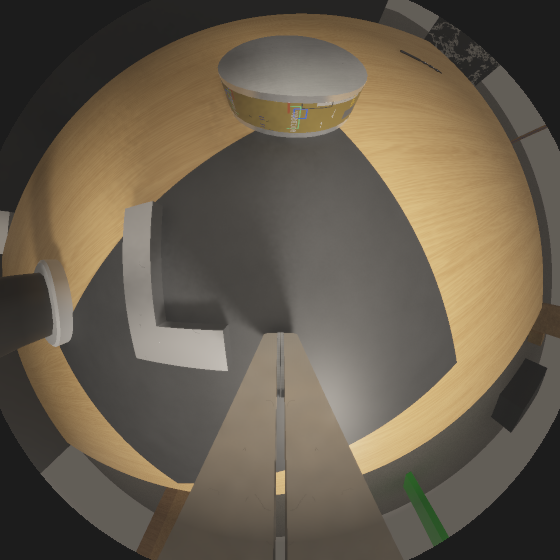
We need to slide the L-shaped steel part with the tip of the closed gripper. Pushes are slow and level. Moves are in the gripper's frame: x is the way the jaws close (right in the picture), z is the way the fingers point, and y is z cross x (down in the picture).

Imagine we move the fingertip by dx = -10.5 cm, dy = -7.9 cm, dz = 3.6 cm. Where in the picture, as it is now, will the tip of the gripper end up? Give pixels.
(124, 196)

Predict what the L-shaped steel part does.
It slides, and turns counterclockwise by about 25° (seen from above).

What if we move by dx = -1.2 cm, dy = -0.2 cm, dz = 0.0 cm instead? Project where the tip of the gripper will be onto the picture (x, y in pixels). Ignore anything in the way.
(256, 334)

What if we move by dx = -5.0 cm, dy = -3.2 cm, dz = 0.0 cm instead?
(175, 283)
